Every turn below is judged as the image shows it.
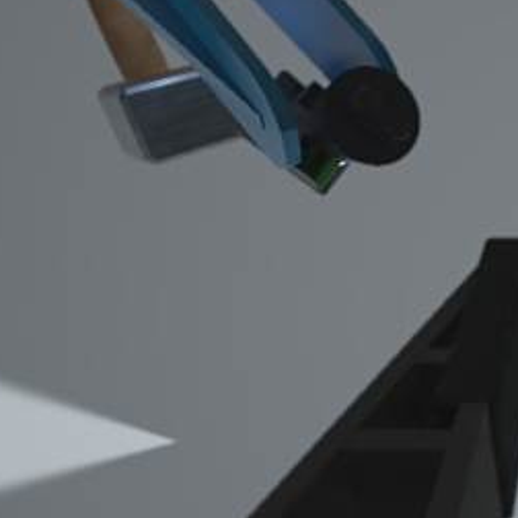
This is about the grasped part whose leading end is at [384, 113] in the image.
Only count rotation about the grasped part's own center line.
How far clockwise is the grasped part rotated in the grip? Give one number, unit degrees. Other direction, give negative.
-32
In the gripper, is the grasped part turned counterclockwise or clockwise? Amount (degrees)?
Counterclockwise, 32°
